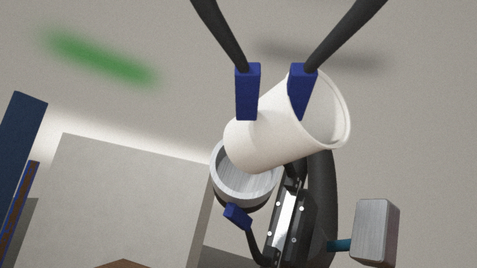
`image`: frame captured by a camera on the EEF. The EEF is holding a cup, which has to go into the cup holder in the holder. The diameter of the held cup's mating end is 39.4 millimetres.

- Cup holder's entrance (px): [245, 163]
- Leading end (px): [249, 144]
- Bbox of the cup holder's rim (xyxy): [215, 136, 275, 193]
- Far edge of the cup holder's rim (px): [249, 136]
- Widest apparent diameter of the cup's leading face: 61 px
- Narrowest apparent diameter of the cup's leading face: 46 px
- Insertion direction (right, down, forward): [-0.04, 0.45, 0.89]
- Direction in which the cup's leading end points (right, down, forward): [-0.56, 0.34, 0.76]
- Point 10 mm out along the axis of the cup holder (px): [246, 158]
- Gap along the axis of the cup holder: 21.5 mm
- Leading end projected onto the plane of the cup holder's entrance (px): [247, 157]
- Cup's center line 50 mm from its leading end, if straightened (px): [256, 100]

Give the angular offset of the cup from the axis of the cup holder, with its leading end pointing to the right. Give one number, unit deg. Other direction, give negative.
-31

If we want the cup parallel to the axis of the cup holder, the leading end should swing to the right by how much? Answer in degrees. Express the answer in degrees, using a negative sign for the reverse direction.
31

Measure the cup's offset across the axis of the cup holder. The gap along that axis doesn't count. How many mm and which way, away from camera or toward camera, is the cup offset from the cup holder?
4.8 mm away from the camera.

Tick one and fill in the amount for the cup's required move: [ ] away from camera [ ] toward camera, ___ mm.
Toward camera, 4.8 mm
